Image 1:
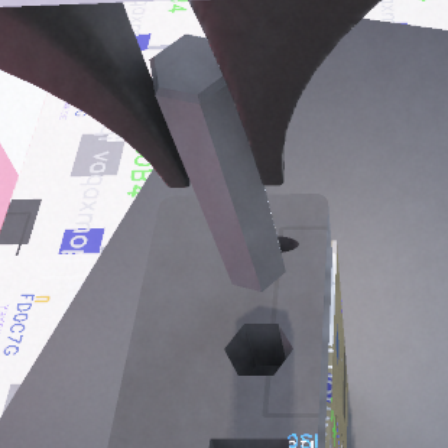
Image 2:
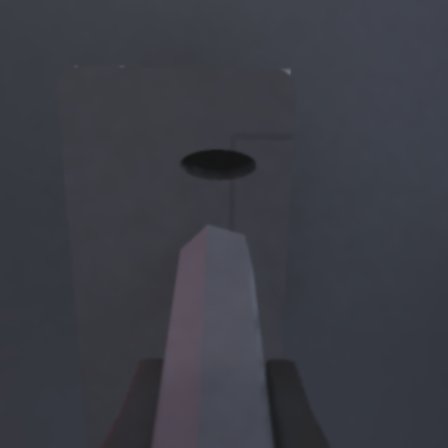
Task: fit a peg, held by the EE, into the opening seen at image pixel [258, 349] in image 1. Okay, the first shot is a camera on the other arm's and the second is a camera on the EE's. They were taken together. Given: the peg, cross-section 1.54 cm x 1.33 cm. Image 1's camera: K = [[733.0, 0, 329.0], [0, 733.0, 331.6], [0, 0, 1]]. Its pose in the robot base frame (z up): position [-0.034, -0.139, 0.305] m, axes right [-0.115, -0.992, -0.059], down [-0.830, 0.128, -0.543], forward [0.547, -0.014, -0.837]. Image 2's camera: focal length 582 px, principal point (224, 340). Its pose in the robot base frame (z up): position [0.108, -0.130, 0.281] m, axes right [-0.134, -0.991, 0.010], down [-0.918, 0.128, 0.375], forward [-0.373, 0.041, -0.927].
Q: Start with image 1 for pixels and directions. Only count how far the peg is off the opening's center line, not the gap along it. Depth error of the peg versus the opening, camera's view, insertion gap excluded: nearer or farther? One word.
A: farther
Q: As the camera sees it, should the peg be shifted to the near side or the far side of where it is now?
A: the near side
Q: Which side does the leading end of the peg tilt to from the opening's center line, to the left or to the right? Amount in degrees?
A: Right, 2.7 degrees
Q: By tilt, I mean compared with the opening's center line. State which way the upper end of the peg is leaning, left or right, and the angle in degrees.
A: Left, 2.7 degrees
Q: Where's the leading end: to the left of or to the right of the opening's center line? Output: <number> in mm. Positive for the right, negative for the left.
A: +4.4
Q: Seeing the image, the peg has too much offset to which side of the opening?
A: The right
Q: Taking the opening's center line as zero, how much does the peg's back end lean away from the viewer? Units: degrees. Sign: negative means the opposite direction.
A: -9.2
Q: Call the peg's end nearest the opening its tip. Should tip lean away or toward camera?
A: toward
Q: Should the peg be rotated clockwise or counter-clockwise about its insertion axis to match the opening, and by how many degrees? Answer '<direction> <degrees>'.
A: counter-clockwise 15.6
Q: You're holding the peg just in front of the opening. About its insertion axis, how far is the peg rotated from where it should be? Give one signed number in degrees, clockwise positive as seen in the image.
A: +15.6°
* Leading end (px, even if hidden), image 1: (256, 266)
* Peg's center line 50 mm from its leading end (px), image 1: (214, 136)
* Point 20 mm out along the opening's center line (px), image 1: (246, 302)
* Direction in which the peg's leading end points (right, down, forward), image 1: [0.06, 0.40, 0.92]
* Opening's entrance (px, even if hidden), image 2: (217, 313)
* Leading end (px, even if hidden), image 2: (217, 257)
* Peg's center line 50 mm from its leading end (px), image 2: (215, 412)
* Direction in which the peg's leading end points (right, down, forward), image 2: [-0.01, -0.52, 0.85]
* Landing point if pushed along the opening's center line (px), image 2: (217, 244)
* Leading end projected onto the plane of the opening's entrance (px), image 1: (263, 295)
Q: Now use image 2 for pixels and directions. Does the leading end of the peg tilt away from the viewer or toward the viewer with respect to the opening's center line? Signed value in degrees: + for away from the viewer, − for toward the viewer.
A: -9.6
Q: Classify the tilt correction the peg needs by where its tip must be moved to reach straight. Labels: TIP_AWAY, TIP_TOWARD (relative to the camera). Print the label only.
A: TIP_AWAY
